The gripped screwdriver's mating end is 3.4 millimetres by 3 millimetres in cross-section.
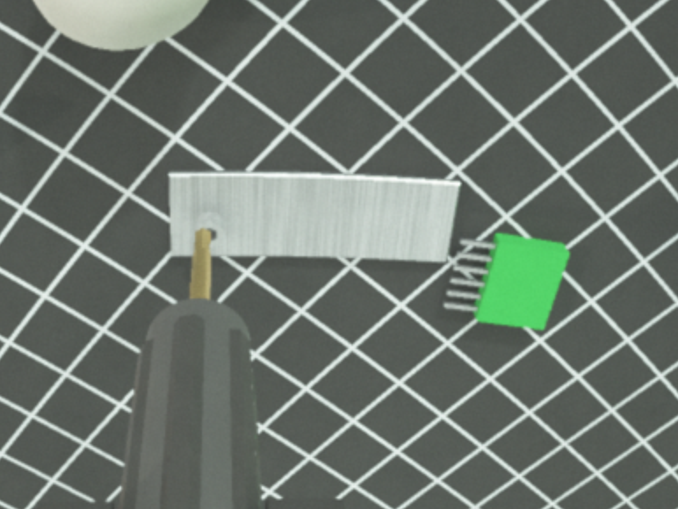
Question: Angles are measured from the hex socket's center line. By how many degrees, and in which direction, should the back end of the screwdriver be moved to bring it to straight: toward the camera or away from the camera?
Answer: 5°, away from the camera
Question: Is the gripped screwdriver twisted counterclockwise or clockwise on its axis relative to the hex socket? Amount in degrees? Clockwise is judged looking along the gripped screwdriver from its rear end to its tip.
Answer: Unclear from this view: somewhere between 25° clockwise and 5° counterclockwise. I'd look again from closer, or from another side.
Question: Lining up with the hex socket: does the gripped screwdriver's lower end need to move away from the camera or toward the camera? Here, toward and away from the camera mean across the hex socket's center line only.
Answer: away
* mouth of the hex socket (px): (209, 235)
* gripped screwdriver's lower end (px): (202, 234)
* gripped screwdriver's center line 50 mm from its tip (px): (197, 361)
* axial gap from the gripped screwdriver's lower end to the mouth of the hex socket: 13.7 mm
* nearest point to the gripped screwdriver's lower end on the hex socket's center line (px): (208, 266)
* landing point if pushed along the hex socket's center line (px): (204, 204)
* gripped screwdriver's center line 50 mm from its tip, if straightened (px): (196, 386)
